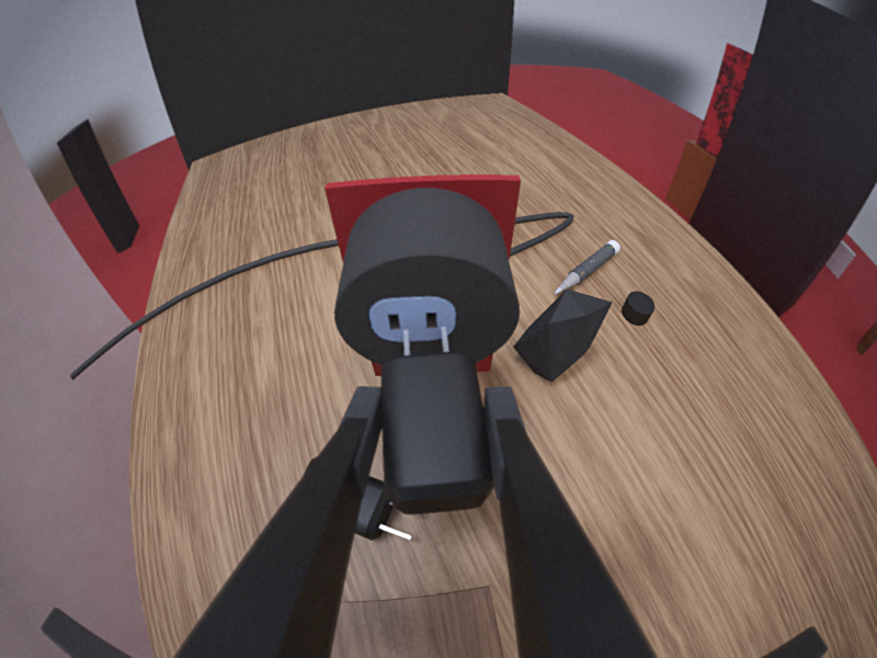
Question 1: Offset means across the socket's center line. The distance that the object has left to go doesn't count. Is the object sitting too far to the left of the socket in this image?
No
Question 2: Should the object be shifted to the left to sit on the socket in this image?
Yes
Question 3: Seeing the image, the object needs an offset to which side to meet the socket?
The left
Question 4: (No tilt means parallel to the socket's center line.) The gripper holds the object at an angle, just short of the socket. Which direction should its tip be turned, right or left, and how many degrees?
Right, 3 degrees
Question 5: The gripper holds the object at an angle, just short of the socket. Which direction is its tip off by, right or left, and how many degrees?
Left, 3 degrees
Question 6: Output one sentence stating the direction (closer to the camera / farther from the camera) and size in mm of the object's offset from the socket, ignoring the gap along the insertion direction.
The object is 4 mm farther from the camera.
